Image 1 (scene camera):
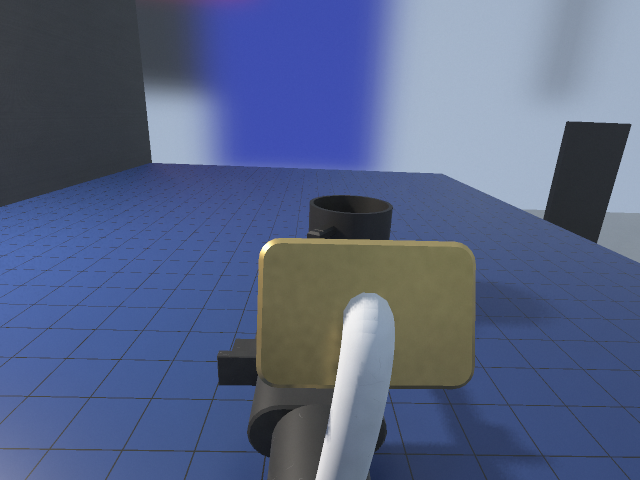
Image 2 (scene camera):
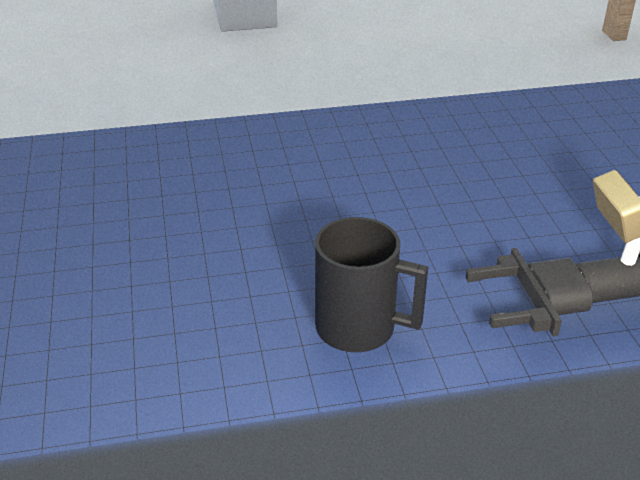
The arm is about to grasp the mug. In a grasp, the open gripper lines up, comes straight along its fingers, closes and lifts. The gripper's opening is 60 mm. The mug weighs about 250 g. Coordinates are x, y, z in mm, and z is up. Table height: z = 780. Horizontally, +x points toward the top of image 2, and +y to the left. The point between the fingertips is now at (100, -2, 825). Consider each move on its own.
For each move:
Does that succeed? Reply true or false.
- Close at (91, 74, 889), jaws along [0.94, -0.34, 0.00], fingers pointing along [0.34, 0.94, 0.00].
false
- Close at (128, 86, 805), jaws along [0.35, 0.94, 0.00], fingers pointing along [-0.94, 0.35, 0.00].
false
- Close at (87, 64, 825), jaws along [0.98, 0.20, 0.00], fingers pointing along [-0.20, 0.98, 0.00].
true
